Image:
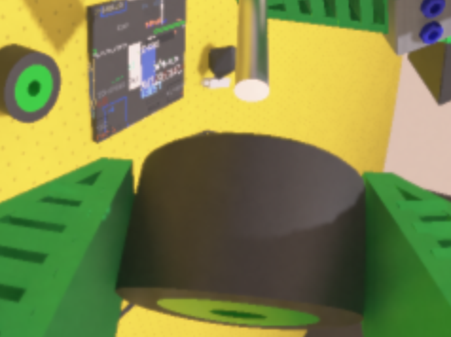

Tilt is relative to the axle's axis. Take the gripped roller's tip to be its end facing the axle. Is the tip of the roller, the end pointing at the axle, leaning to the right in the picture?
Yes

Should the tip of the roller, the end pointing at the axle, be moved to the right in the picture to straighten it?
No

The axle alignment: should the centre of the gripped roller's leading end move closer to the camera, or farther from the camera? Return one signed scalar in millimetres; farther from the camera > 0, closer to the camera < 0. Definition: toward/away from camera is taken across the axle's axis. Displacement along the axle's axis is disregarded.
5.5

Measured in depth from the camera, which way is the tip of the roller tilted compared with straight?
Toward the camera

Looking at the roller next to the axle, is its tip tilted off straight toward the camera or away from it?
Its tip is tilted off toward the camera.

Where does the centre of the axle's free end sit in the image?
(251, 90)

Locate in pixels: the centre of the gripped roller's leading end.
(252, 183)

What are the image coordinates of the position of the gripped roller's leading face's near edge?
(253, 129)

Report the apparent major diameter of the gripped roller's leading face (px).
223 px

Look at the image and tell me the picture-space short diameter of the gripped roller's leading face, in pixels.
89 px

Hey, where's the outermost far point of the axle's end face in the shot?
(251, 101)

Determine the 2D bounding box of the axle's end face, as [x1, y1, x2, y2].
[234, 79, 269, 101]

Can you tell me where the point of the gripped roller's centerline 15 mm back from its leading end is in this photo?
(239, 300)

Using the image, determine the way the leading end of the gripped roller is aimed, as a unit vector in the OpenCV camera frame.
[0.11, -0.77, 0.62]

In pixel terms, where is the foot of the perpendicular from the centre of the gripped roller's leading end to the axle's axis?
(249, 201)

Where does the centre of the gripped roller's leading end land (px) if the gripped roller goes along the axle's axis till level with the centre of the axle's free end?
(254, 67)

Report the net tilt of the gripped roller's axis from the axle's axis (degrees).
7°
